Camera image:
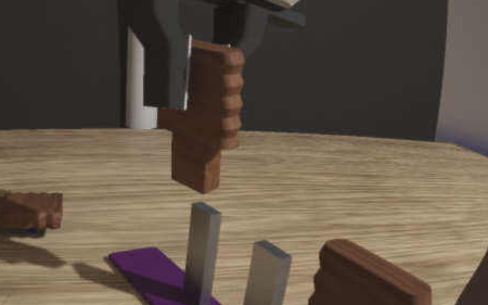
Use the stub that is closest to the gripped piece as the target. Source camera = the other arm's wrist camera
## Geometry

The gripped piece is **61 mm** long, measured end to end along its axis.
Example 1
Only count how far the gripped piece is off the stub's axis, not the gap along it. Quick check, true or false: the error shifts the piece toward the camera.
False

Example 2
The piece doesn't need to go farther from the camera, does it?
No, it doesn't.

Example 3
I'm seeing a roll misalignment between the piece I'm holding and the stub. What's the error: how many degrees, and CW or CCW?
15° CCW

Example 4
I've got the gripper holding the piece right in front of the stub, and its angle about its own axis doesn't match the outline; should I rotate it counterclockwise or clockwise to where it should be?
Rotate it 15° clockwise.

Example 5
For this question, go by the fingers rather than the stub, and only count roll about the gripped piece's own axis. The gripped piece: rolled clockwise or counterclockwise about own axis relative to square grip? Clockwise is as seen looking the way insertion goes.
counterclockwise

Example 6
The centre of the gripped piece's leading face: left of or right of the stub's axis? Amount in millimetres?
6.2 mm left

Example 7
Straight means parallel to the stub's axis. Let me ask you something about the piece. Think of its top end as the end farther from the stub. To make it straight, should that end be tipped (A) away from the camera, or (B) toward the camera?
A

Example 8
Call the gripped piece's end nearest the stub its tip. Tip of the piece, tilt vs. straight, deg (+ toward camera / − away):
-11°
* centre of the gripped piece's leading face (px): [194, 183]
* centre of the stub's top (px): [206, 207]
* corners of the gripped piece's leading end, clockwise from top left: [170, 179], [186, 172], [219, 187], [203, 195]
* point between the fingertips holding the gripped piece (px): [191, 110]
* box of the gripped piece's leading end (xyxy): [170, 172, 219, 195]
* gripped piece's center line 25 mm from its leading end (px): [196, 129]
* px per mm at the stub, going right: 2.3
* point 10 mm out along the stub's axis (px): [208, 186]

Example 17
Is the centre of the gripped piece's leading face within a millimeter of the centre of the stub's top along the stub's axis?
no
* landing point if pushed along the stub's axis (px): [192, 204]
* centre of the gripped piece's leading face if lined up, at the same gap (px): [208, 186]
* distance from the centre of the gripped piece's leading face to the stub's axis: 6.9 mm
